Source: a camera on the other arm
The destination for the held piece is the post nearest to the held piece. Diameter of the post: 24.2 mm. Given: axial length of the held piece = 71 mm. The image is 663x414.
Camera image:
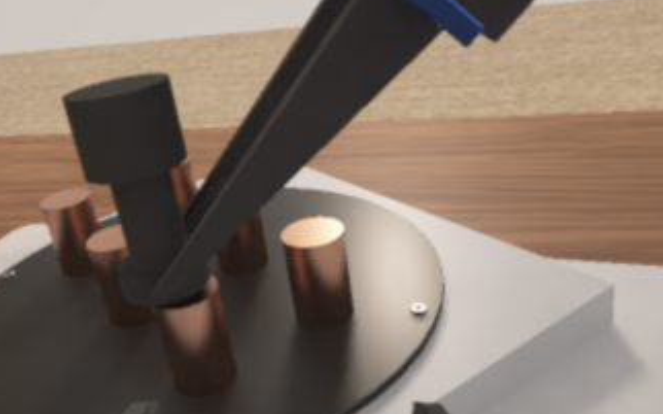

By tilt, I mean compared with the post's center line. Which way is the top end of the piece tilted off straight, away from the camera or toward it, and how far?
Away from the camera, 4 degrees

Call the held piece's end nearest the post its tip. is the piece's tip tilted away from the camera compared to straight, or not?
no

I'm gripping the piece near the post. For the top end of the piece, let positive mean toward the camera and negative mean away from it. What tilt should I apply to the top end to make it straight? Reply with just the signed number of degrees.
4

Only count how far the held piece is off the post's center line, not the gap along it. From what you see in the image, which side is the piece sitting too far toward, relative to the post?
The left
